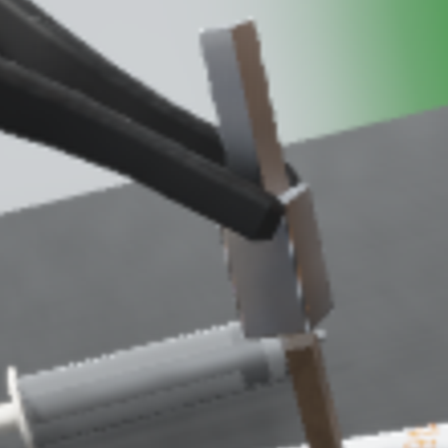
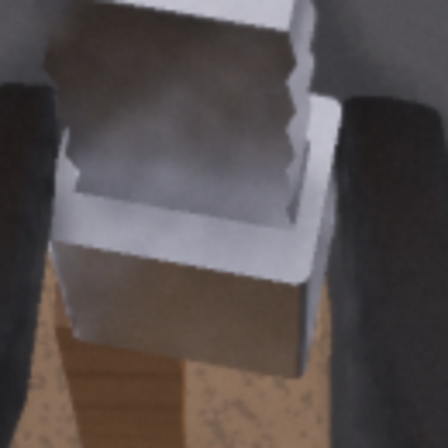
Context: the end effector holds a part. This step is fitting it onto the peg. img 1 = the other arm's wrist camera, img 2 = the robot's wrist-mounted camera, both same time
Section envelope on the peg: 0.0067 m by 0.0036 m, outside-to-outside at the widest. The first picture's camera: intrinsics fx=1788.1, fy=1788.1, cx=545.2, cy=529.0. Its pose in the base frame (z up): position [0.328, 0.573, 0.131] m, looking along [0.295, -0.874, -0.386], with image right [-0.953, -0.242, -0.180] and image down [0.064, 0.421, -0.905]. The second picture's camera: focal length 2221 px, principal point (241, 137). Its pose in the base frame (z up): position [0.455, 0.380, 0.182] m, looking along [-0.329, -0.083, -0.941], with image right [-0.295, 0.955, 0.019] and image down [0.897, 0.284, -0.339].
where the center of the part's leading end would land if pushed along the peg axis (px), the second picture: (203, 298)
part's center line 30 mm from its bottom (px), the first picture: (239, 86)
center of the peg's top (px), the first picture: (300, 340)
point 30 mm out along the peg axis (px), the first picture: (244, 112)
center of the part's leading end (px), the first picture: (290, 324)
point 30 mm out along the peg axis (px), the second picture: (94, 92)
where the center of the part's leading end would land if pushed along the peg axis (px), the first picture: (296, 351)
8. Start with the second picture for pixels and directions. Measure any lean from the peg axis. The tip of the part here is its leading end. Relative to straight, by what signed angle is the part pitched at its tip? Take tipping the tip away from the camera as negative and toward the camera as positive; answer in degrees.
+2°
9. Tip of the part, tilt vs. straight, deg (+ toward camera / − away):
2°
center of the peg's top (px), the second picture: (118, 295)
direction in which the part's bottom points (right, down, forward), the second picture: [0.02, 0.37, 0.93]
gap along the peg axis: 3.6 mm
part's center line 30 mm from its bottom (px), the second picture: (180, 43)
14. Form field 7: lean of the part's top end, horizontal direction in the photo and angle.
Left, 2°
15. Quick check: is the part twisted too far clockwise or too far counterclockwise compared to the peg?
clockwise
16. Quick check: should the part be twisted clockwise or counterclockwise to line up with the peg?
counterclockwise
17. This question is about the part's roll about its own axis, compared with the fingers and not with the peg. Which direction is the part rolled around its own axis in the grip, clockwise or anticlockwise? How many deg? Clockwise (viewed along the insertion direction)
clockwise, 10°
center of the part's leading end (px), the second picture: (204, 279)
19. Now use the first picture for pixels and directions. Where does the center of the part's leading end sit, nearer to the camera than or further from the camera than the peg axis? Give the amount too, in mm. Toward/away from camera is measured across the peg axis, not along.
nearer, 4.4 mm
